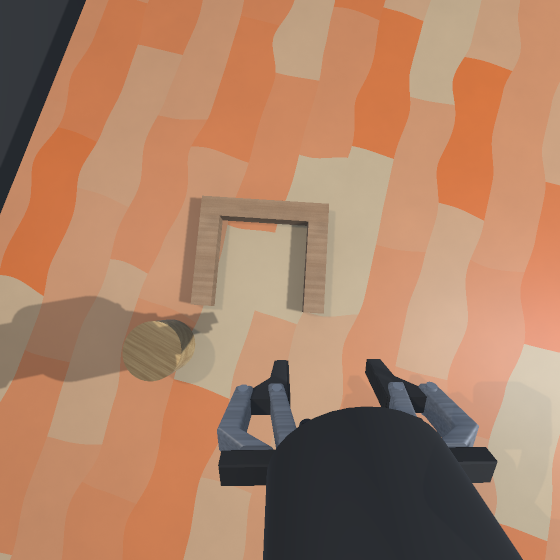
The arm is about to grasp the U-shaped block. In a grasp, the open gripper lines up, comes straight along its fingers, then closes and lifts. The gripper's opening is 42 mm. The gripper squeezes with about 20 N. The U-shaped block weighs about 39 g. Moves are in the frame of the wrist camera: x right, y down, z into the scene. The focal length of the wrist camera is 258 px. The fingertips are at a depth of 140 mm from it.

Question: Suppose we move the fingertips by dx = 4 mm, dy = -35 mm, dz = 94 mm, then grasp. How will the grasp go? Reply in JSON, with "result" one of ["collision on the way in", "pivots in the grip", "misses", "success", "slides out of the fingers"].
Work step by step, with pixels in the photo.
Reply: Open fingertips: (289, 294) and (335, 293)
Their height above the table: 6 mm
Way in: clear.
The fingers overlap it by 9 mm from their tips.
Width at the pads: 18 mm
Once gripped, the pads press on it about 5° from head-on.
Weight: about 39 g
Center of mass: (262, 242)
The pads can hold that.
Answer: {"result": "success"}

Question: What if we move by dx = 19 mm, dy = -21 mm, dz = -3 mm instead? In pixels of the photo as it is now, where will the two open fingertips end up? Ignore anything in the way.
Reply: (325, 330) and (404, 329)

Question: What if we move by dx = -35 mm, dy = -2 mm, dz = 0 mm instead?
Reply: (223, 363) and (300, 362)

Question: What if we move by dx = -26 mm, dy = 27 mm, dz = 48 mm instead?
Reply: (251, 381) and (308, 381)

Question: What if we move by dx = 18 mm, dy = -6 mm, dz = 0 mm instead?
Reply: (322, 355) and (399, 354)
